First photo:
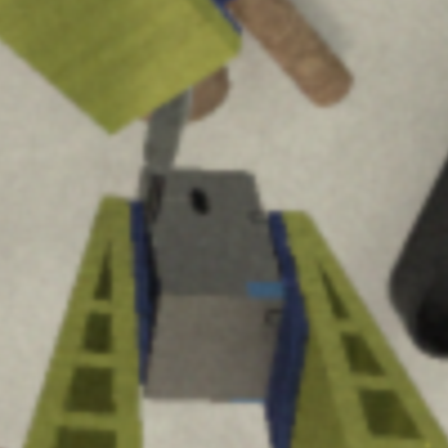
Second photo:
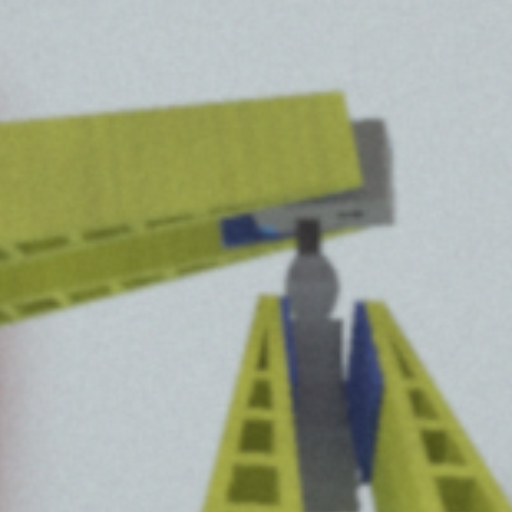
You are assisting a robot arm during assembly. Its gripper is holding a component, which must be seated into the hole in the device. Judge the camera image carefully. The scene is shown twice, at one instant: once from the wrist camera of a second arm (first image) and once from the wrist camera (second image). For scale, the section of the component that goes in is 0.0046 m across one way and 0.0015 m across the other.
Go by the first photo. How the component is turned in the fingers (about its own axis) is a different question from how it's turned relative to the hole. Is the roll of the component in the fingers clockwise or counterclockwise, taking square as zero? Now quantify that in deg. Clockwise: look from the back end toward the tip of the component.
Unclear from this view: somewhere between 7° clockwise and 24° counterclockwise. I'd look again from closer, or from another side.

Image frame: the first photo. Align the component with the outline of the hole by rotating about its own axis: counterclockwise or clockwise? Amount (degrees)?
Hard to tell from this view: probably between 4° counterclockwise and 35° counterclockwise. A closer look or another angle would help.

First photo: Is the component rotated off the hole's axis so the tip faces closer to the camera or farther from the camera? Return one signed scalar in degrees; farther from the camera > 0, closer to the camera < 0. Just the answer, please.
-2

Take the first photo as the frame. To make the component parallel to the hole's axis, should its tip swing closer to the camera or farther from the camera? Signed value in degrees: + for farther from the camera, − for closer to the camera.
2

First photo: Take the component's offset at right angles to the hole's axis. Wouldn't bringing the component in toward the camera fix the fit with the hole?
No

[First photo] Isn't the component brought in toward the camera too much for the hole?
Yes

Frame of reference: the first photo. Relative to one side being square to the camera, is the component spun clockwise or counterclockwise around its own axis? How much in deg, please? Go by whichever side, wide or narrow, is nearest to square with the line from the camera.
Can't tell exactly from this view: somewhere between 19° clockwise and 29° counterclockwise. I'd look again from closer, or from another side.

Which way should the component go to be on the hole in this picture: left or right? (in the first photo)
right

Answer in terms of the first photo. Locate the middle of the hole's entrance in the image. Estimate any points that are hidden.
(199, 201)

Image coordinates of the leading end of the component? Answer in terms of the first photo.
(151, 212)

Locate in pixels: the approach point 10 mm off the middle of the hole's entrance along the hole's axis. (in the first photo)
(210, 133)

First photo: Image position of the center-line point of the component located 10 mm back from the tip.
(165, 140)

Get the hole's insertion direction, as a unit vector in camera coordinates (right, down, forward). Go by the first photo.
[-0.09, 0.86, 0.50]

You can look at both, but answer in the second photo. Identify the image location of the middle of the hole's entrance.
(351, 214)

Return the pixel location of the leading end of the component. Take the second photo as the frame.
(307, 219)

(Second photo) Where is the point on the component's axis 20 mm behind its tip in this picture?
(313, 330)

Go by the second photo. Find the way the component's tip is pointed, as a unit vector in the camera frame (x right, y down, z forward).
[-0.02, -0.94, 0.35]

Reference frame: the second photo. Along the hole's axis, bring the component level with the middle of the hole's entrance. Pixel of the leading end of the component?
(307, 204)

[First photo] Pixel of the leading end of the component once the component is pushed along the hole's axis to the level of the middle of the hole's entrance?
(149, 232)
